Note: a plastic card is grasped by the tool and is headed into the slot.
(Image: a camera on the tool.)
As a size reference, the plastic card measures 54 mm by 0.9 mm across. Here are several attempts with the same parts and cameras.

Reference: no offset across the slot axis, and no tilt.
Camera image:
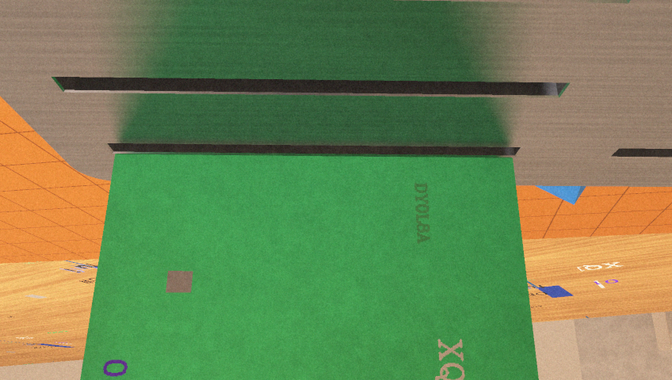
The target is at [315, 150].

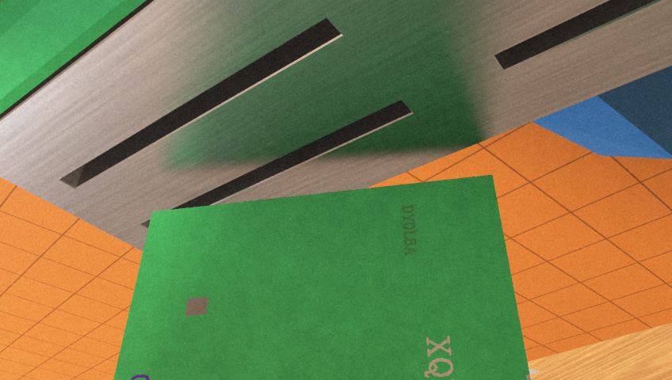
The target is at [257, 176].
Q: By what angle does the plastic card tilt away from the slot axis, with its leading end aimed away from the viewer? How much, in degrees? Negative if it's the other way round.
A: 0

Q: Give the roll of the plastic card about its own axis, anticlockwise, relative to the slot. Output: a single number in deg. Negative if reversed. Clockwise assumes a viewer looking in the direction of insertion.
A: -26

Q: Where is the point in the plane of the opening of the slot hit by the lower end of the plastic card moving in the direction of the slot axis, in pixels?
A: [316, 176]

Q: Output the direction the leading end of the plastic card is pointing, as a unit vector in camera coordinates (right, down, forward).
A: [0.01, -0.81, 0.59]

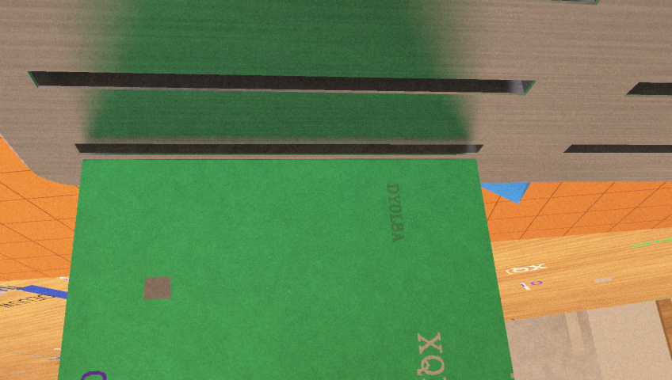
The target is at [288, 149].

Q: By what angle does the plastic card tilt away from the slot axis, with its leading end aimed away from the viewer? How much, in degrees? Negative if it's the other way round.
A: 0

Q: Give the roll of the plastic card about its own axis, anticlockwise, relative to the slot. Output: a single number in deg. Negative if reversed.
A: 0

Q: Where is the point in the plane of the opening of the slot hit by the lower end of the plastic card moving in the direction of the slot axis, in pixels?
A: [288, 150]

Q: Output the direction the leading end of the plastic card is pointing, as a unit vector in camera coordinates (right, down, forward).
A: [-0.06, -0.92, 0.38]

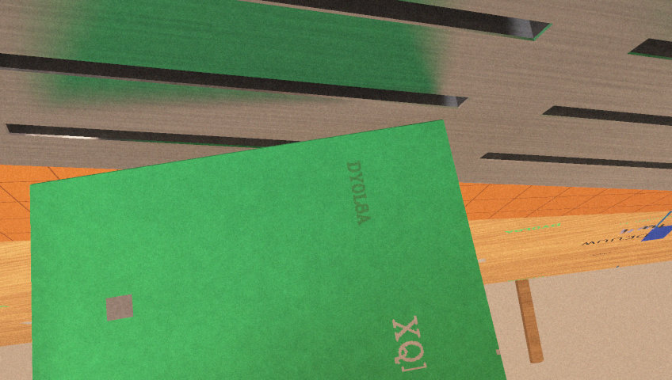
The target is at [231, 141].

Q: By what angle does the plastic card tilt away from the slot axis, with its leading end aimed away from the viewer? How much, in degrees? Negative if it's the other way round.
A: -1

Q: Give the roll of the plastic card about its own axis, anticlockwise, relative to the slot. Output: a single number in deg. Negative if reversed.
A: 19

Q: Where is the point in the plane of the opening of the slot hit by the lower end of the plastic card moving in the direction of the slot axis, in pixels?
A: [239, 124]

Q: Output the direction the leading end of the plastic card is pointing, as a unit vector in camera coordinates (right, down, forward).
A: [-0.17, -0.94, 0.29]

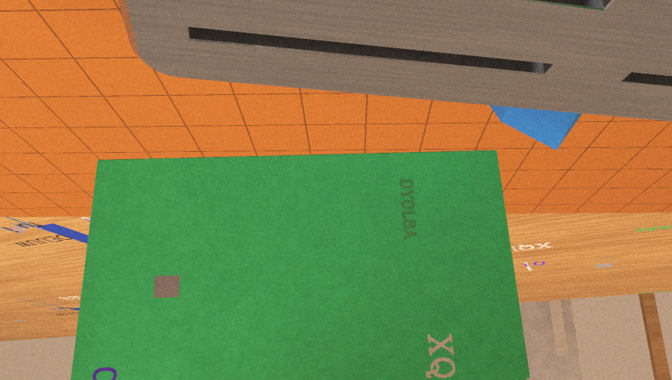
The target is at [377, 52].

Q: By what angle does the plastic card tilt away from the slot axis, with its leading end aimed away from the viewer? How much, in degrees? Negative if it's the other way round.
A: 0

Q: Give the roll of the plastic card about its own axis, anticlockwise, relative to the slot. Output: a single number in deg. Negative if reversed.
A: 8

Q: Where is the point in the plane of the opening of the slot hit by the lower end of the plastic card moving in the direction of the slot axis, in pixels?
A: [302, 42]

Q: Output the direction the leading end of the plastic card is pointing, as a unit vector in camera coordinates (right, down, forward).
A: [-0.03, -0.93, 0.36]

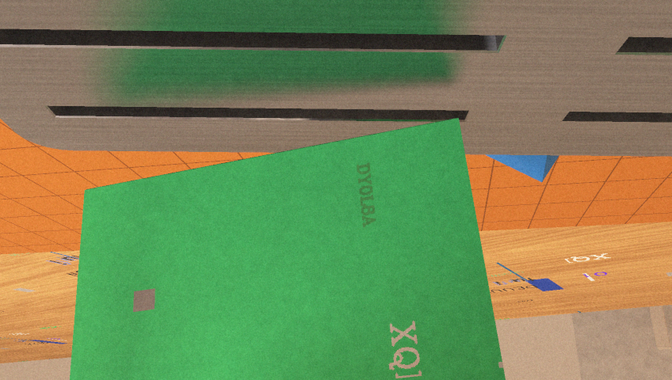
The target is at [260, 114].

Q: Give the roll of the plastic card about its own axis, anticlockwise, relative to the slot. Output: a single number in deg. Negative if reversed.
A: 16

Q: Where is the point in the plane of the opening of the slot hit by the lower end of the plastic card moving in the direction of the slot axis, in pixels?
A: [261, 124]

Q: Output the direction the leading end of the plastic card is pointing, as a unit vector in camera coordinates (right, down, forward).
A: [-0.08, -0.93, 0.36]

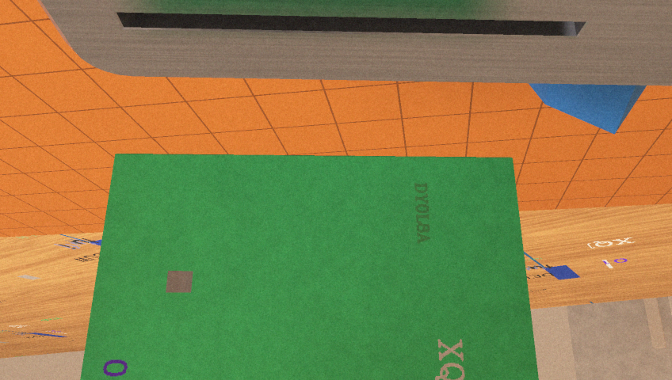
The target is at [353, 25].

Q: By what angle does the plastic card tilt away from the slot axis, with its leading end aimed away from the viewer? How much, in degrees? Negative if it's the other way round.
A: 0

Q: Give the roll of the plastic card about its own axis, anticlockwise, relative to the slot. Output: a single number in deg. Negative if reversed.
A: 1

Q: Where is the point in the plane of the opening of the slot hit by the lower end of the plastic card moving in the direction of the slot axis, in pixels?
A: [316, 87]

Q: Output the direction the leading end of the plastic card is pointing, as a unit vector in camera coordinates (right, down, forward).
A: [0.00, -0.93, 0.36]

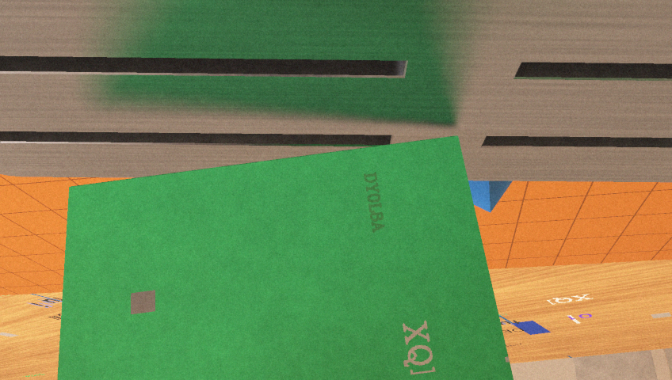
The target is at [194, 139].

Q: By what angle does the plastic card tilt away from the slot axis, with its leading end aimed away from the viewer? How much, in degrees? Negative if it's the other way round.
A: -2

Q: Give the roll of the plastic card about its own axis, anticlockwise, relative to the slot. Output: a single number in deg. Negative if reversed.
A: 4

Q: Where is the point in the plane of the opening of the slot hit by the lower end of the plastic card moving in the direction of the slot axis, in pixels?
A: [265, 137]

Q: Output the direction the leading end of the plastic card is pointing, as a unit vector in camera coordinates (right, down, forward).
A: [-0.12, -0.92, 0.38]
